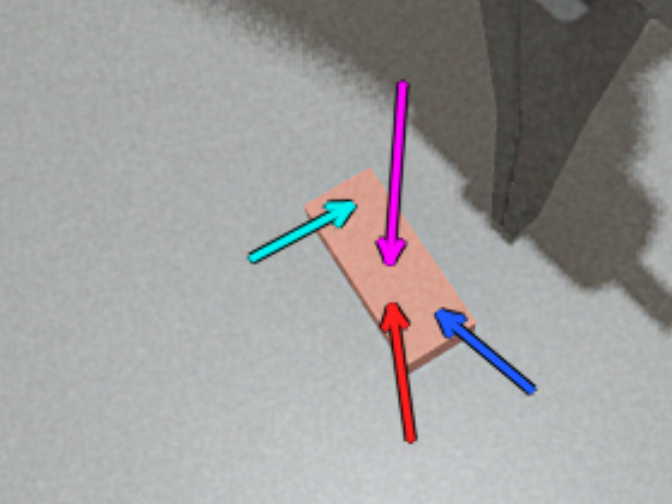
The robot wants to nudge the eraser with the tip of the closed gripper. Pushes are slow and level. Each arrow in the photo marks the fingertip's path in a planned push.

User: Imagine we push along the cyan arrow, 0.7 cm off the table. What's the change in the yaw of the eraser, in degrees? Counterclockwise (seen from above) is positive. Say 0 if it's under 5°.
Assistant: -27

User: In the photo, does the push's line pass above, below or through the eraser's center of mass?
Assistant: Above it

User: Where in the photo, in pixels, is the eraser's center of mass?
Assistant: [388, 270]

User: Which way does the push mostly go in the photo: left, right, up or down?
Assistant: right

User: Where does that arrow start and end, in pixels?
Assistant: From [252, 258] to [350, 205]
